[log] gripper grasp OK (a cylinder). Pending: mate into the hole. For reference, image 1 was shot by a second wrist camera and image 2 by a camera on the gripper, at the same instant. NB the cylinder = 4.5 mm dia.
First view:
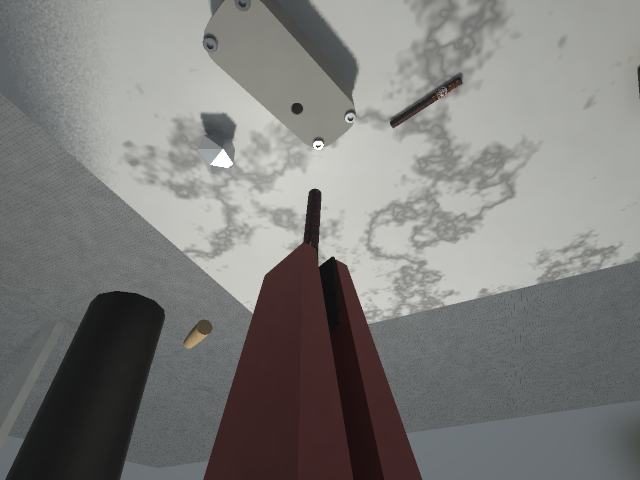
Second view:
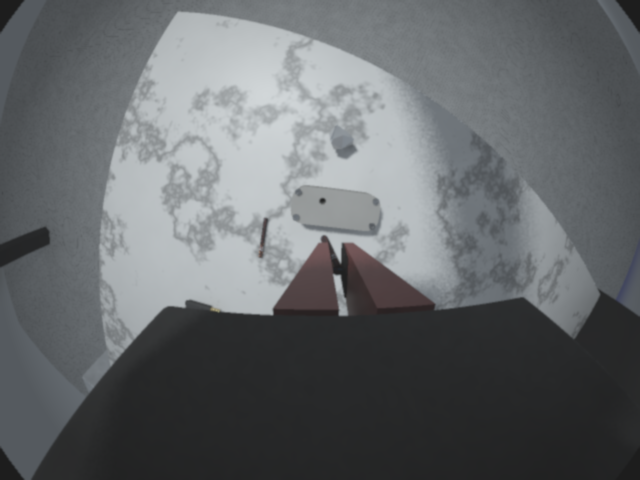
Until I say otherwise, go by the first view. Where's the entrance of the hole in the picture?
(297, 108)

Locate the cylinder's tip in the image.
(315, 193)

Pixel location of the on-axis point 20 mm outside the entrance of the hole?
(296, 128)

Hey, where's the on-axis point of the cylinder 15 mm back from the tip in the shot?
(312, 221)

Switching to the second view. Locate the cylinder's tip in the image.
(324, 238)

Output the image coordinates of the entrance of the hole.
(322, 201)

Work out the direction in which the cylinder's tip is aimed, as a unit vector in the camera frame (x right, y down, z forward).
[-0.11, -0.31, 0.94]

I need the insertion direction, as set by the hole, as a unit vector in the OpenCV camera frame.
[0.00, -0.29, 0.96]

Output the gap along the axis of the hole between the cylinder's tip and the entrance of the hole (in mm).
78

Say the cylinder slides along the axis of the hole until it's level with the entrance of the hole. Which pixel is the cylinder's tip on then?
(322, 213)

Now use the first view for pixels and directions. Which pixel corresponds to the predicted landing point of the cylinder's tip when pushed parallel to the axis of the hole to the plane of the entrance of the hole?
(311, 91)

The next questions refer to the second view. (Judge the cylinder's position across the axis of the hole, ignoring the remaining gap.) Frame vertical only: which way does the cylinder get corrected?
Toward the top

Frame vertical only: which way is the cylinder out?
Toward the bottom

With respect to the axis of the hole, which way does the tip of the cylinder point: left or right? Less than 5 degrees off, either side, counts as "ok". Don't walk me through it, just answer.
Left
